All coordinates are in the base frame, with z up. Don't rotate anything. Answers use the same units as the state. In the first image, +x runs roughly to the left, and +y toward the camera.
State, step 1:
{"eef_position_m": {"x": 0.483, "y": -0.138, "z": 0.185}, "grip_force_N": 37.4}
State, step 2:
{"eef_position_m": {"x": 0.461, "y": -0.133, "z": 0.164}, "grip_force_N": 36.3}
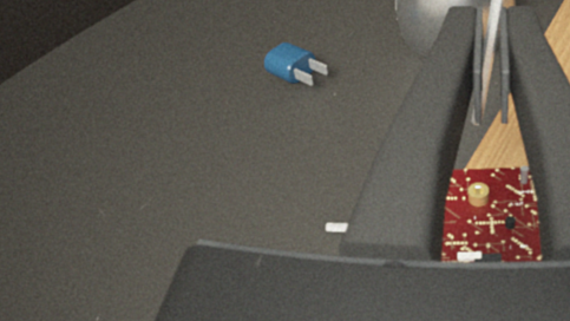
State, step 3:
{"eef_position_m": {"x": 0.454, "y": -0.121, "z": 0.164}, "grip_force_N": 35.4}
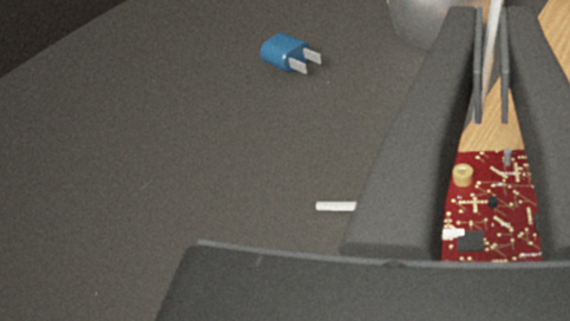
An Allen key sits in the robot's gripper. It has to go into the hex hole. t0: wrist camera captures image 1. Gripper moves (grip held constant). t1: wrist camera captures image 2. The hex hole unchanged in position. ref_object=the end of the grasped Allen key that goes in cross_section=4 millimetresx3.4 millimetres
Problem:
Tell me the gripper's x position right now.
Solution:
0.454

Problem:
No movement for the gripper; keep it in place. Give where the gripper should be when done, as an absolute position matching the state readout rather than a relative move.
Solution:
{"x": 0.454, "y": -0.121, "z": 0.164}
